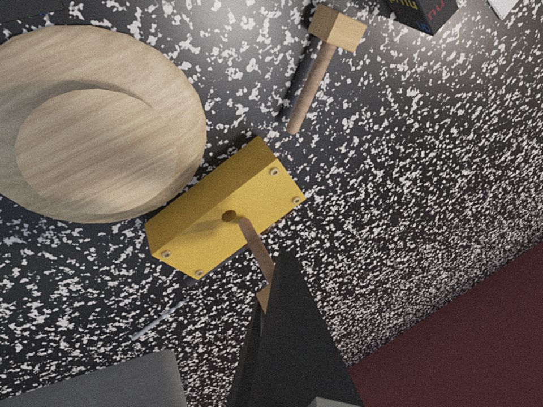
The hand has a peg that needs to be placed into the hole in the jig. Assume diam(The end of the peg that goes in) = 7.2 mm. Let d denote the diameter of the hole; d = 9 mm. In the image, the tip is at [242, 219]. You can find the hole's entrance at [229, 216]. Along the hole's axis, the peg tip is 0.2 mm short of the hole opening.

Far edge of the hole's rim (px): [231, 220]
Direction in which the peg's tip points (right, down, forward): [-0.41, -0.63, 0.66]
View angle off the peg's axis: 48.4°
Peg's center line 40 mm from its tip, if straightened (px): [270, 272]
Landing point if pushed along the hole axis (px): [242, 219]

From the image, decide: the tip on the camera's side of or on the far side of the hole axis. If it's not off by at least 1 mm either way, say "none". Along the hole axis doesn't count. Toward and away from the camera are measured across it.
Far side

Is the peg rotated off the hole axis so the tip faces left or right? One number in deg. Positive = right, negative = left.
0.0
